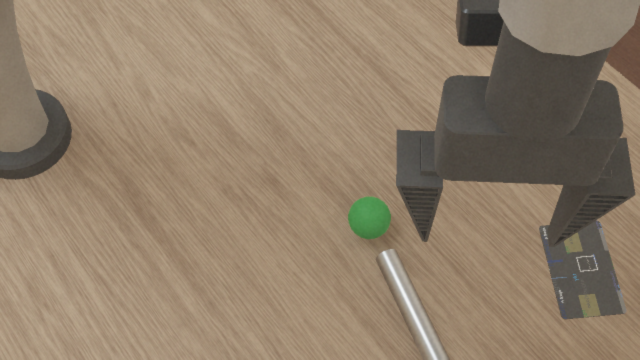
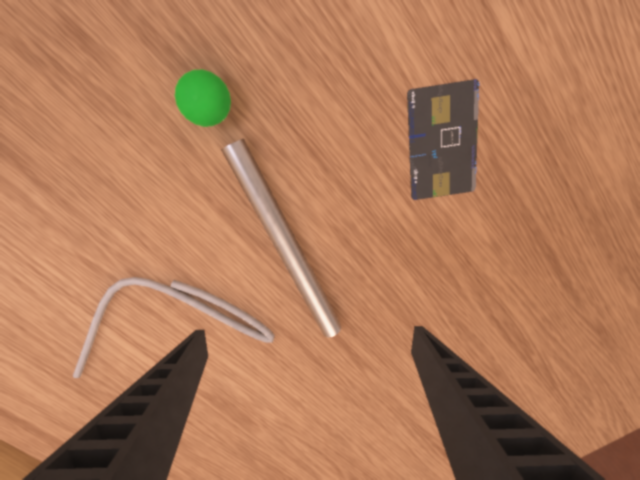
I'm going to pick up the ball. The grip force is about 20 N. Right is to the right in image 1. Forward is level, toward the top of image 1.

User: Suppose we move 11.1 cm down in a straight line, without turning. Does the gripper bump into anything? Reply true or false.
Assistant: false
